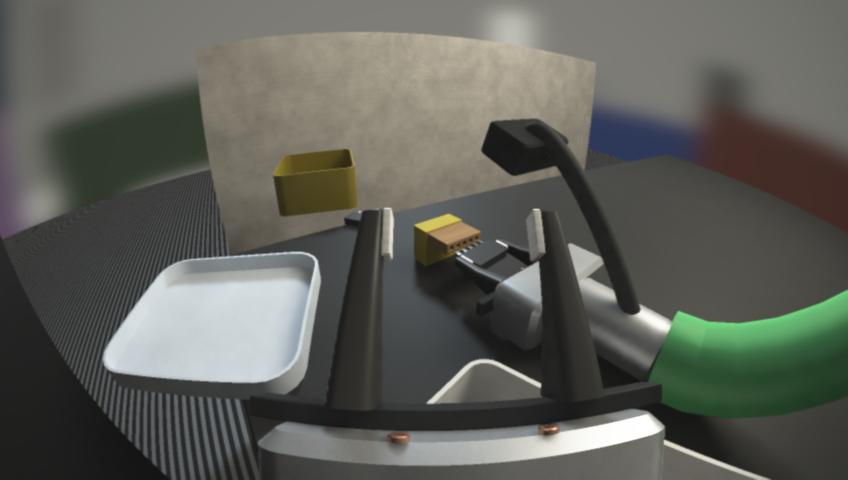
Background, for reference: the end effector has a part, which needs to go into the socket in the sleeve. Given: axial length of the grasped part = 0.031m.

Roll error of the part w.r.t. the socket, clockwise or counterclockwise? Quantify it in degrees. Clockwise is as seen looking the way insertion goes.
0 deg
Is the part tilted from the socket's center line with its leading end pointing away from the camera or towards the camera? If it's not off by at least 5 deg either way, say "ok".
Towards
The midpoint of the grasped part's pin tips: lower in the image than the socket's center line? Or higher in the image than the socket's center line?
Lower
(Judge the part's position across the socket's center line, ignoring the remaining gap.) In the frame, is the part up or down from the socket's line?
It's down from the line in the frame.
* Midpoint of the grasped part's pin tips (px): (466,246)
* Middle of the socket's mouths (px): (464,243)
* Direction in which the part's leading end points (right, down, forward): [-0.69, -0.38, 0.62]
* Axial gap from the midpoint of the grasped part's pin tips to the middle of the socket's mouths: 3 mm
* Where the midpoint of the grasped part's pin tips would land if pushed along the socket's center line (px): (464,245)
